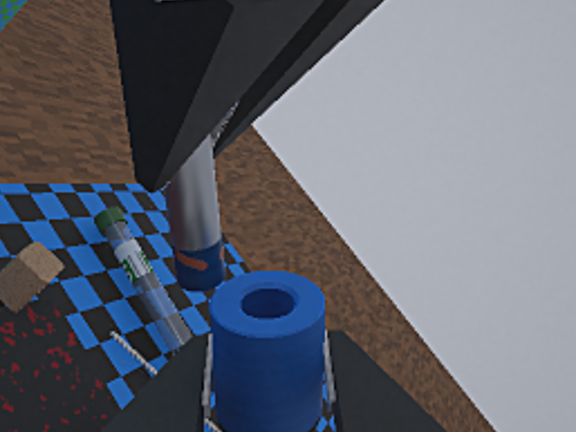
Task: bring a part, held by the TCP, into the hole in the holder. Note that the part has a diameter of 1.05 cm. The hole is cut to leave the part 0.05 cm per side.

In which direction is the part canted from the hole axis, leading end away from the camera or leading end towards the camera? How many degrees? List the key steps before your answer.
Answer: Leading end at (201, 278)
20 mm back along its center line: (191, 198)
If it were straight, that would be at (196, 195)
The difference has a component of 2.7 px towards the camera
At about 2.0 px/mm, that's 2.7 / 2.0 = 1.4 mm
Its rear end leans asin(1.4 / 20) = 4° that way, so its leading end points away from the camera
Answer: 4° away
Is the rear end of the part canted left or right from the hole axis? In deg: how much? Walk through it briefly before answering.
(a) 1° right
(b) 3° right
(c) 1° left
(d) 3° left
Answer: Leading end at (201, 278)
20 mm back along its center line: (191, 198)
If it were straight, that would be at (196, 195)
The difference has a component of 4.5 px left
At about 4.94 px/mm, that's 4.5 / 4.94 = 0.9 mm
Its rear end leans asin(0.9 / 20) = 3° that way, so its leading end points right
Answer: d
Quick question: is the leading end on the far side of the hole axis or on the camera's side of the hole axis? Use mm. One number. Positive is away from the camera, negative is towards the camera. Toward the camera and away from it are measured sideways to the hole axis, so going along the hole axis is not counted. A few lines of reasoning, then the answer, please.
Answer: Leading end at (201, 278), hole at (267, 299)
Gap along the axis ≈ 0.5 mm
Pushed straight in, it lands at (201, 280)
Its miss has a component of 23.2 px away from the camera
Scale that way ≈ 2.6 px/mm
Offset = 23.2 / 2.6 = 8.9 mm
Answer: 8.9
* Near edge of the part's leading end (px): (201, 292)
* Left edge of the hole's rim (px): (240, 301)
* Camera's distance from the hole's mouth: 12.6 cm
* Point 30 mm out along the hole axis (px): (265, 165)
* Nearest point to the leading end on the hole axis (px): (267, 297)
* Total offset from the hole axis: 16.5 mm
